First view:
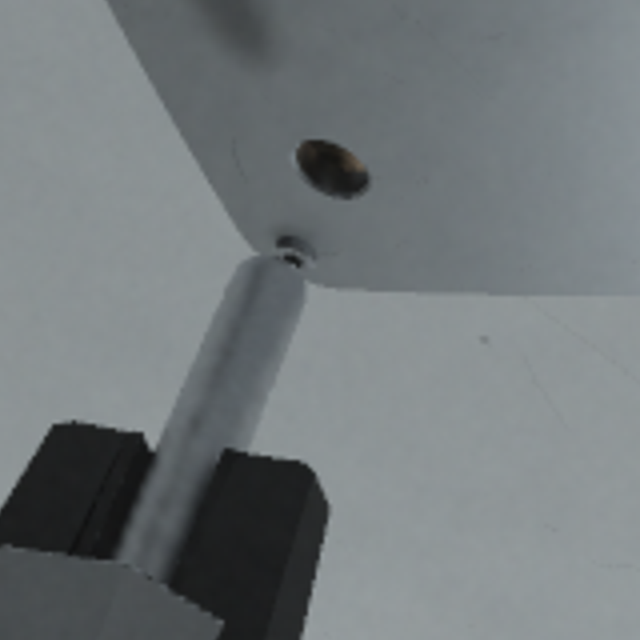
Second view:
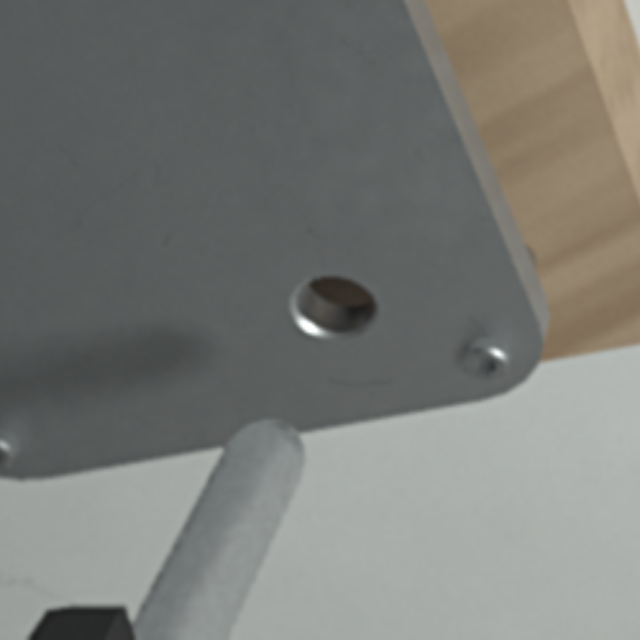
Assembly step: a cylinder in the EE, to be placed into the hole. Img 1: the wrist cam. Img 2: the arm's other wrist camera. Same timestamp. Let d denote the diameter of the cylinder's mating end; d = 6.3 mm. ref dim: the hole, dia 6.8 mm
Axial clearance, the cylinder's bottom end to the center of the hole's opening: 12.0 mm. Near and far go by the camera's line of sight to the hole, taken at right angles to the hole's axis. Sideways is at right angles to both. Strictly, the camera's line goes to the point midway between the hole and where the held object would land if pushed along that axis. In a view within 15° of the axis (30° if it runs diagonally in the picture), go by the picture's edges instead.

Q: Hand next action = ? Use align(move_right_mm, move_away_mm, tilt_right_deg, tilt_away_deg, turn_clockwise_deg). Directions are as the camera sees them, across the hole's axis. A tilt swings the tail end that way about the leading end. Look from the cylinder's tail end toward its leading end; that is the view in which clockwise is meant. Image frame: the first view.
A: align(0.4, 0.6, -2, 5, 0)
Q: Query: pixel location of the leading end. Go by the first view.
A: (278, 265)
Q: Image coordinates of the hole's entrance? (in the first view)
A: (330, 169)
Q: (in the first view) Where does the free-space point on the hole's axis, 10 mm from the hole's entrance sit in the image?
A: (289, 253)
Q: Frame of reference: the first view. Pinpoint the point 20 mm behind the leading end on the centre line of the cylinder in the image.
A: (200, 455)
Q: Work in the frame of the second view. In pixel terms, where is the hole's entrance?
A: (334, 307)
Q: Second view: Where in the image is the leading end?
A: (278, 432)
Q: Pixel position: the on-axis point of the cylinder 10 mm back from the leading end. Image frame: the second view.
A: (220, 550)
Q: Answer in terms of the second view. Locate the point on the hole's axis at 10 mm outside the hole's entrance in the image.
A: (295, 409)
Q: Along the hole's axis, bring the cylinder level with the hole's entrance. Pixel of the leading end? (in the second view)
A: (326, 308)
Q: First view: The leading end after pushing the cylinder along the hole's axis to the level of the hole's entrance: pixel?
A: (327, 164)
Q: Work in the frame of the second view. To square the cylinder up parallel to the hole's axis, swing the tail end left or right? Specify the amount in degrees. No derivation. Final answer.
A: 4.6 deg right
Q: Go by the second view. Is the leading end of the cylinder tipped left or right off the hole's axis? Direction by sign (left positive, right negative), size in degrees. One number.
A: -4.6
